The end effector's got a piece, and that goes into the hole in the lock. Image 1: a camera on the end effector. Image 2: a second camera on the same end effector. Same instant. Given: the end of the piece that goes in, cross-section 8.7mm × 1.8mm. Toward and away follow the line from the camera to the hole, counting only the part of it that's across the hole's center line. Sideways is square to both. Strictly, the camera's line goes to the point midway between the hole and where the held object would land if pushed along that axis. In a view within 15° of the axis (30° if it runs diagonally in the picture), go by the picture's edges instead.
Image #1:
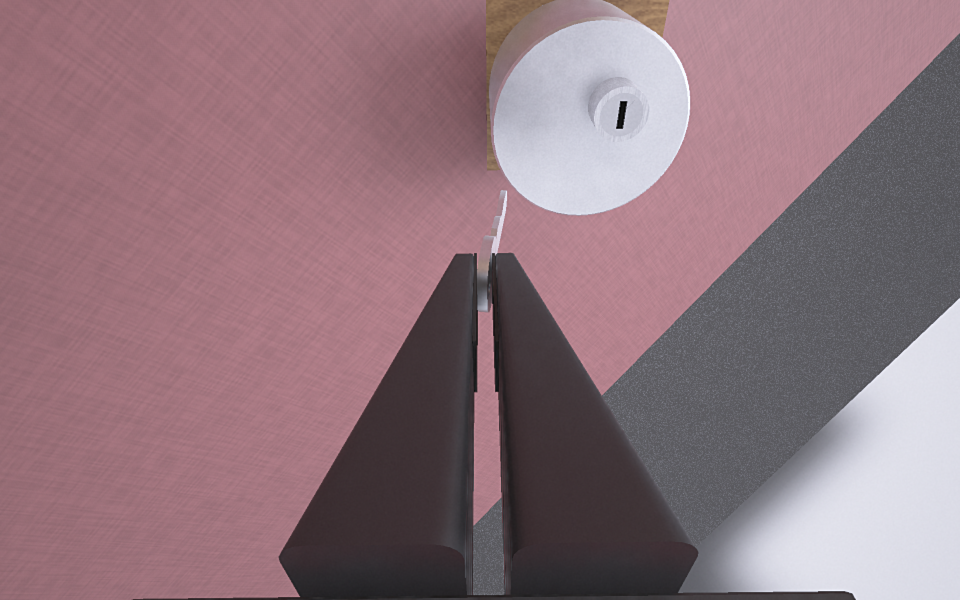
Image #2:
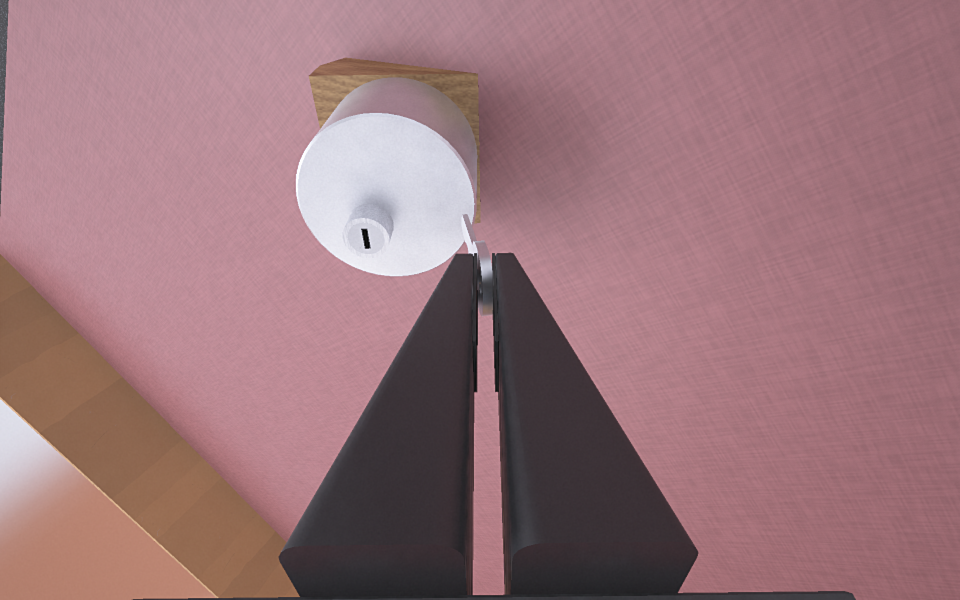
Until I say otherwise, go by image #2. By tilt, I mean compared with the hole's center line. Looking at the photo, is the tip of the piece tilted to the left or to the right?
To the left.
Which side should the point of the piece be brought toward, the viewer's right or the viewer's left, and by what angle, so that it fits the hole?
The viewer's right, 7°
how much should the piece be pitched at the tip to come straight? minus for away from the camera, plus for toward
+9°
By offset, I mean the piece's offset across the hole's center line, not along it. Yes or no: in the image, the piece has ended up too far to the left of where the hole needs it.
No
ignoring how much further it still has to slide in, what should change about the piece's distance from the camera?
make it farther
